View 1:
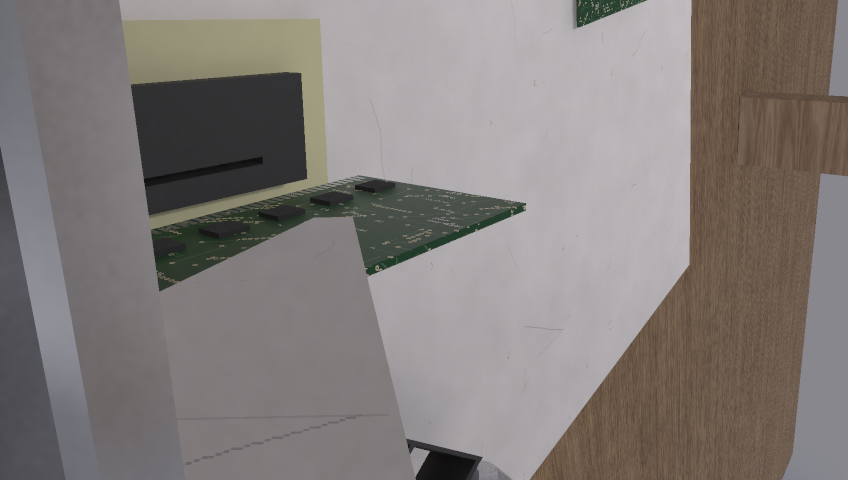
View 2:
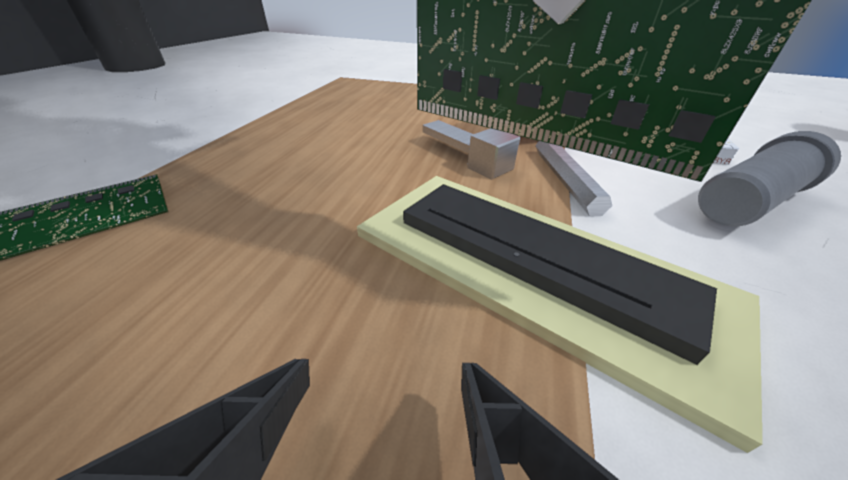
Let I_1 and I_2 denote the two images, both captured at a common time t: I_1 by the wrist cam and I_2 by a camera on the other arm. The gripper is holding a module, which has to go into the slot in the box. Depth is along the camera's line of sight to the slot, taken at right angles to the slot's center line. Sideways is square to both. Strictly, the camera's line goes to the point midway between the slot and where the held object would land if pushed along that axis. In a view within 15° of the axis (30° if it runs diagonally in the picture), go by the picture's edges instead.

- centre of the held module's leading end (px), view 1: [197, 220]
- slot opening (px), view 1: [110, 189]
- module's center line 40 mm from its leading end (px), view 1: [338, 258]
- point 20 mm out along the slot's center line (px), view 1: [156, 201]
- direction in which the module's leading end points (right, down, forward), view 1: [-0.78, -0.18, 0.60]
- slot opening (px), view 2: [520, 249]
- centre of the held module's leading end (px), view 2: [531, 138]
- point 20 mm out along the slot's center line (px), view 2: [531, 208]
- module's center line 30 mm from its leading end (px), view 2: [555, 30]
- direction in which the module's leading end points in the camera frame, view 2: [-0.01, 0.78, 0.63]
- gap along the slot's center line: 45 mm
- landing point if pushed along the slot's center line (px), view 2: [508, 243]
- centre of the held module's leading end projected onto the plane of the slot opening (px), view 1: [86, 191]

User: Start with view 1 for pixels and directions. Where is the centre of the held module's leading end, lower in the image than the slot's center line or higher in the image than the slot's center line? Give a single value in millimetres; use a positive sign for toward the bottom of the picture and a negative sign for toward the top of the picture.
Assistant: 2

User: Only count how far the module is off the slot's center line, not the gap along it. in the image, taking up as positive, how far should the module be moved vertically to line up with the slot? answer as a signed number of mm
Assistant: +2 mm

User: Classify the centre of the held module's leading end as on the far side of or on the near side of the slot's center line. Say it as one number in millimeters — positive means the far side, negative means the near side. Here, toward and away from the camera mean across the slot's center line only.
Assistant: -6

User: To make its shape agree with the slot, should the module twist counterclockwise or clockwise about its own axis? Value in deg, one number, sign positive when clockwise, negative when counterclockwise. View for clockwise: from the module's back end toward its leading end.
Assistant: 1

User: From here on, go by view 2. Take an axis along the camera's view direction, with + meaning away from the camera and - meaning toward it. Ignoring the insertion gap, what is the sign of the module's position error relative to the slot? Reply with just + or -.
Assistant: +

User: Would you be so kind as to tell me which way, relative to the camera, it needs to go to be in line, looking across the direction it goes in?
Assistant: Toward the camera
